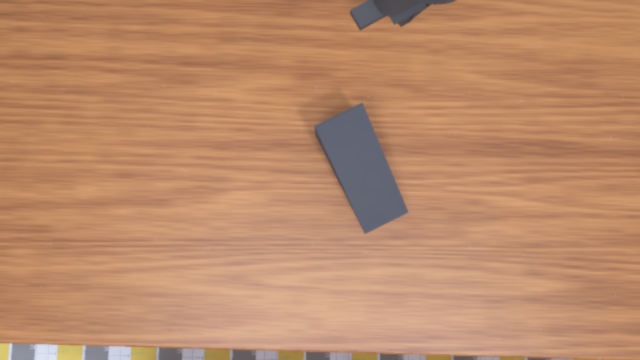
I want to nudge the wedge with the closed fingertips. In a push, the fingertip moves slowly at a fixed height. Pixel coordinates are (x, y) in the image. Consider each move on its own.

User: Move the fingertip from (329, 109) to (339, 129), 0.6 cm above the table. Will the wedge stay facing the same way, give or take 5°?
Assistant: Yes

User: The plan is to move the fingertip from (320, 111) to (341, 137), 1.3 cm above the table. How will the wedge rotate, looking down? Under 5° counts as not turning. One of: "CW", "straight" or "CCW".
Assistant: straight

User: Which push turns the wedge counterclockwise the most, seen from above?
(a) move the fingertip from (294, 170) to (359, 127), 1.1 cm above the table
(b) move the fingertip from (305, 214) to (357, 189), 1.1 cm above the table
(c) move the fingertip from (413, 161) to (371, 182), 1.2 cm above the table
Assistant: (b)
